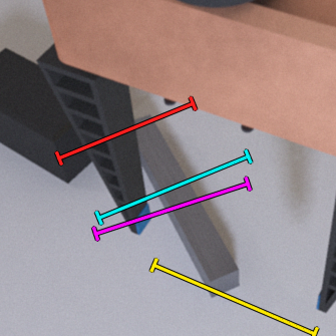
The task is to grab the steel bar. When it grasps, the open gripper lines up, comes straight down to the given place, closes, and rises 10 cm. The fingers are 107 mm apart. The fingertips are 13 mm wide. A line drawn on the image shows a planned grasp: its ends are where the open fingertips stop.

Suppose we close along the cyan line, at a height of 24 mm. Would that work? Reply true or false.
false
